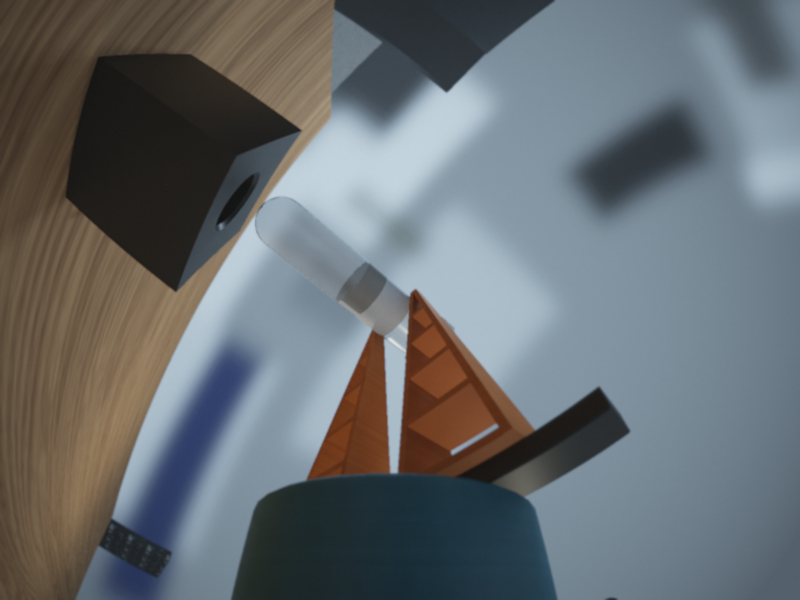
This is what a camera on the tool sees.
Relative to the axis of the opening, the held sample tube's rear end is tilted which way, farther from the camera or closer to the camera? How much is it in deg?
farther, 1°

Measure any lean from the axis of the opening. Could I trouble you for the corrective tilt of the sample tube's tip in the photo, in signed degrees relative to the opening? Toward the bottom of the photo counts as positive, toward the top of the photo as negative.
+3°

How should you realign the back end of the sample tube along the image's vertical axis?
Tilt it up

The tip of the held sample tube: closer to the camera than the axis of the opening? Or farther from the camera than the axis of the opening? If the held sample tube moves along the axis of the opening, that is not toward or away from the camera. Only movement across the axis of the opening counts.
farther

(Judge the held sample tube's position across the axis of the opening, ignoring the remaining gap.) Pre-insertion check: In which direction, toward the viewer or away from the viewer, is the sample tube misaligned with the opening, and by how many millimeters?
Away from the viewer, 16.7 mm
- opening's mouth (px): (237, 201)
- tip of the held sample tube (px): (261, 206)
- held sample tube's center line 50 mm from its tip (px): (342, 272)
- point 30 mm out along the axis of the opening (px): (293, 242)
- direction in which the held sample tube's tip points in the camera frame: [-0.72, -0.60, -0.34]
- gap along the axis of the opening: 7.0 mm
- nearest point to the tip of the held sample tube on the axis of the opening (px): (250, 211)
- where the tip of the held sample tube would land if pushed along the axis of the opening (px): (250, 198)
